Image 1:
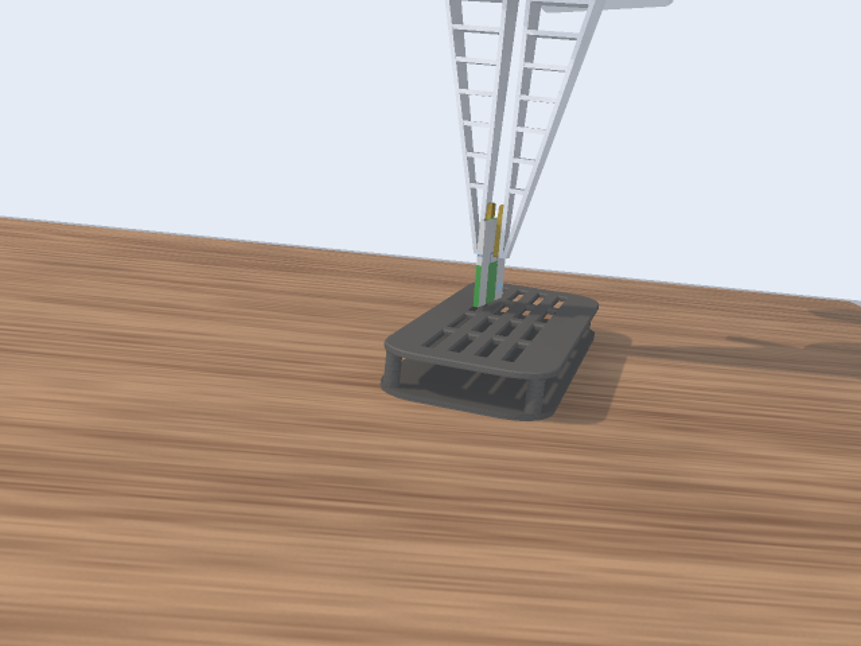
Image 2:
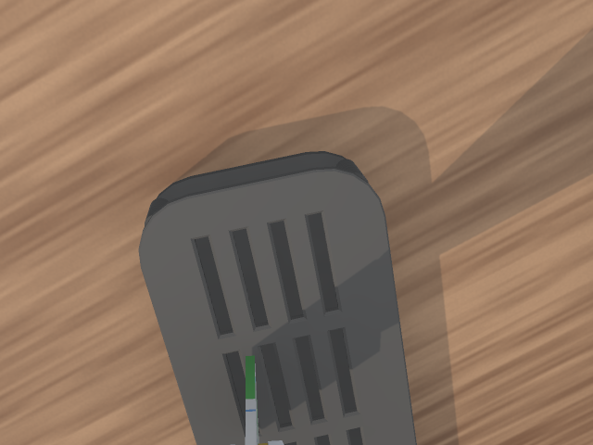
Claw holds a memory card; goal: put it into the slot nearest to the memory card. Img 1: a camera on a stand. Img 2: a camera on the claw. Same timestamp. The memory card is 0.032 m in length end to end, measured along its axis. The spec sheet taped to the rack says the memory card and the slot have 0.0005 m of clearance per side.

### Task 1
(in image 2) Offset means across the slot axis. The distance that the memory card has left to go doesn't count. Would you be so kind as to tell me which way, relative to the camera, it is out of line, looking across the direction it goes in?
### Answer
Toward the camera
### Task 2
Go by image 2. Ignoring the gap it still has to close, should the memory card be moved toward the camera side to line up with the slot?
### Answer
No
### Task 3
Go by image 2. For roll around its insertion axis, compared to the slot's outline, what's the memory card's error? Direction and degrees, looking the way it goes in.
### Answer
Clockwise 9°
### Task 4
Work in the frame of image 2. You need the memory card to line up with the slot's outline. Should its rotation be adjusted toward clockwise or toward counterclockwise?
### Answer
It should be adjusted toward counterclockwise.
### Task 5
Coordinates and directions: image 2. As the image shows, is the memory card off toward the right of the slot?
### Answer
Yes
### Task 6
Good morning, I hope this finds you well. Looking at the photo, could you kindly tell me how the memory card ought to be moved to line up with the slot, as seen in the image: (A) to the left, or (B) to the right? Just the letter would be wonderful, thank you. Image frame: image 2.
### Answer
A
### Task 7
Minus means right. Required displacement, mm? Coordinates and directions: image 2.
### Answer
2 mm
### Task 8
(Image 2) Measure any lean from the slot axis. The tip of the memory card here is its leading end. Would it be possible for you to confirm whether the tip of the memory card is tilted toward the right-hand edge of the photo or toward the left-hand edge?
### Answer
It is tilted toward the right-hand edge.
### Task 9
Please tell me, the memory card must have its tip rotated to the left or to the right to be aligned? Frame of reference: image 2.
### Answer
To the left.
